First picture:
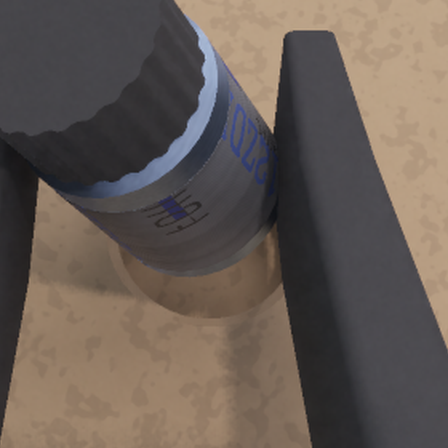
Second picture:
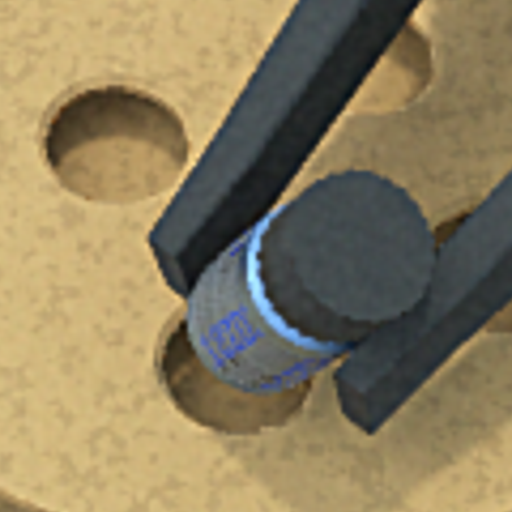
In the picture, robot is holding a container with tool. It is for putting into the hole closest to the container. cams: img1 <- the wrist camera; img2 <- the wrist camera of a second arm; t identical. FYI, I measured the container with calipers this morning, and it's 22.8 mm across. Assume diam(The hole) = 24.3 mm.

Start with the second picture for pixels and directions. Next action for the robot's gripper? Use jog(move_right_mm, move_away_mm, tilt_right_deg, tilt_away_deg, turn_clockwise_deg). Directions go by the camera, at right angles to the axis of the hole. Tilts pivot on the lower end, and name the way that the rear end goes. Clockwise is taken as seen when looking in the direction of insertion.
jog(-1.0, 0.5, -18, 12, 0)
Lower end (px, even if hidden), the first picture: (202, 193)
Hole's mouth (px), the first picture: (207, 226)
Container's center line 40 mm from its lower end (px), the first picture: (62, 38)
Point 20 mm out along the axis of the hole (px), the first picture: (214, 166)
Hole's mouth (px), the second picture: (239, 360)
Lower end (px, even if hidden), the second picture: (252, 325)
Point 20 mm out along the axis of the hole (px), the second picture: (250, 293)
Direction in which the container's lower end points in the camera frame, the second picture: [-0.27, 0.20, 0.94]
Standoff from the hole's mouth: 12 mm
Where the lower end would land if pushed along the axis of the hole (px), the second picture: (245, 364)
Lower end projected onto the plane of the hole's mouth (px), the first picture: (198, 226)
